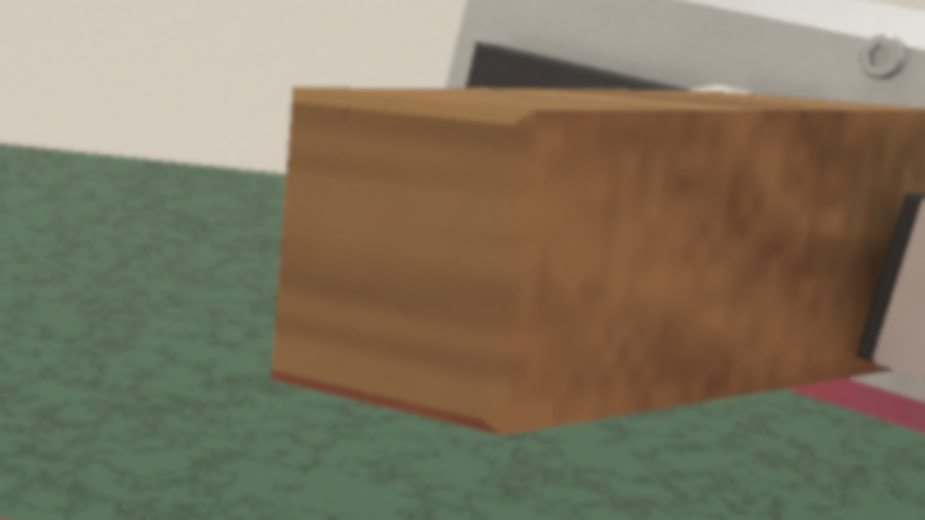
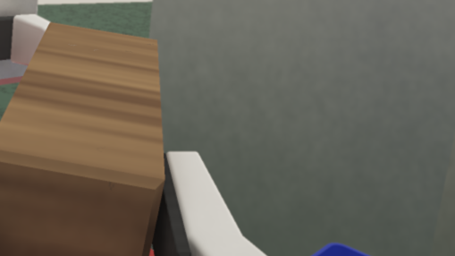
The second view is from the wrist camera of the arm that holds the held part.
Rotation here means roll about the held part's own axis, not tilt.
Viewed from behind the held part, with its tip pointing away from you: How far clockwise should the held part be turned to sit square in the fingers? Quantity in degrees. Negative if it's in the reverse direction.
-8
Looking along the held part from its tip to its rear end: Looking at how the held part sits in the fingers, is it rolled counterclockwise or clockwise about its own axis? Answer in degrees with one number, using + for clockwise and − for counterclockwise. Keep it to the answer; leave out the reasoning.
-8
